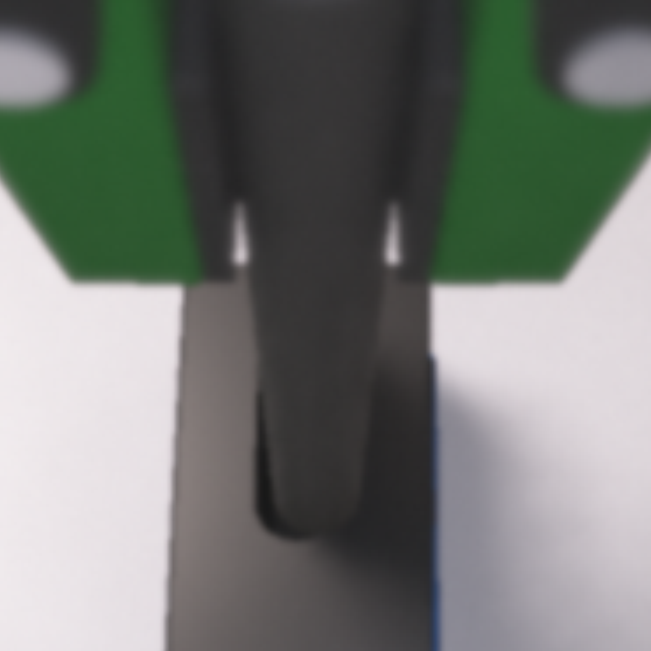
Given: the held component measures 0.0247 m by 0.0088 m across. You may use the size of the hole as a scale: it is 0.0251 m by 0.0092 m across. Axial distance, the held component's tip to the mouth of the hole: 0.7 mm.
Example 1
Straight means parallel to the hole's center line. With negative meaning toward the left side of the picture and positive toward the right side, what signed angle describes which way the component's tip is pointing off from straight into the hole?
-2°
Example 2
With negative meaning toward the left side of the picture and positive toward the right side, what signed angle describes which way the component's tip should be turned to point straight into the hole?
+2°
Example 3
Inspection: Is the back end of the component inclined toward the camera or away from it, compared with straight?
The back end is inclined 3° toward the camera.
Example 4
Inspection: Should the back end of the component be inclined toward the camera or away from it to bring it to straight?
The back end should be inclined 3° away from the camera.
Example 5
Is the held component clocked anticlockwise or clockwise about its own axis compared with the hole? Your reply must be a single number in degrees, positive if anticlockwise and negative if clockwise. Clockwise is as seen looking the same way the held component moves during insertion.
+1
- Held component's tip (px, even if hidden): (316, 424)
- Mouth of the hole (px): (297, 428)
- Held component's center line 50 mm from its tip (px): (316, 251)
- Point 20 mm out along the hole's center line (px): (285, 366)
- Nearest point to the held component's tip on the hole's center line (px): (297, 427)
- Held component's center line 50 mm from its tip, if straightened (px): (285, 228)
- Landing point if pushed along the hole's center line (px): (317, 426)
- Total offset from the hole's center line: 2.1 mm
